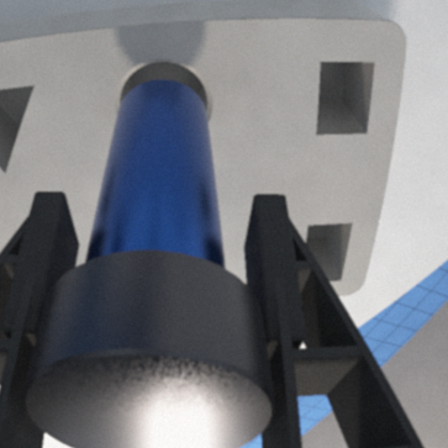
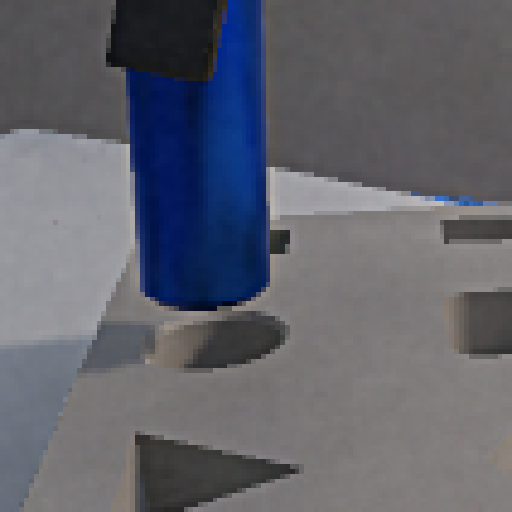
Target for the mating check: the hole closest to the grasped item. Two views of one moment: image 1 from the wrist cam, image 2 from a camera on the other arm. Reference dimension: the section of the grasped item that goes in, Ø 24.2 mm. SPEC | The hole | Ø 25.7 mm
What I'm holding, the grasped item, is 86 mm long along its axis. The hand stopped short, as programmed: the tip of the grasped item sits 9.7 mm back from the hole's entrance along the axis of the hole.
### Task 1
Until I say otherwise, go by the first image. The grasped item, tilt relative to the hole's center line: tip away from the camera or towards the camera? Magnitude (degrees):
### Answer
3 degrees towards
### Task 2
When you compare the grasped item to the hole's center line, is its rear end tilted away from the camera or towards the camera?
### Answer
away
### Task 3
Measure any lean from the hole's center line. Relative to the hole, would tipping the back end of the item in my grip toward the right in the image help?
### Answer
No
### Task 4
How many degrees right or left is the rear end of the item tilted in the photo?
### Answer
2° right.
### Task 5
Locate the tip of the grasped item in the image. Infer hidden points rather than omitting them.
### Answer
(162,117)
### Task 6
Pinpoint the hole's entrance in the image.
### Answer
(163,105)
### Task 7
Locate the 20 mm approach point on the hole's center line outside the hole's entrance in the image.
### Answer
(160,134)
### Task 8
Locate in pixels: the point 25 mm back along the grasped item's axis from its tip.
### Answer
(160,168)
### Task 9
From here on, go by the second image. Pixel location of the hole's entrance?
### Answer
(213,339)
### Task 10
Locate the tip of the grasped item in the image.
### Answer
(206,291)
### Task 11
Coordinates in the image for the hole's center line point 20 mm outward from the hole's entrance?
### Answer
(201,240)
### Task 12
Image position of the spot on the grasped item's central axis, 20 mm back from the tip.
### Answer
(200,189)
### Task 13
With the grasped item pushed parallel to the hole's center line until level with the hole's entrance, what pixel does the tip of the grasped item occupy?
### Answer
(212,338)
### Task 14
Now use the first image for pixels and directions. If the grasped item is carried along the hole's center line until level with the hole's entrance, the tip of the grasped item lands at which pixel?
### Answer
(163,104)
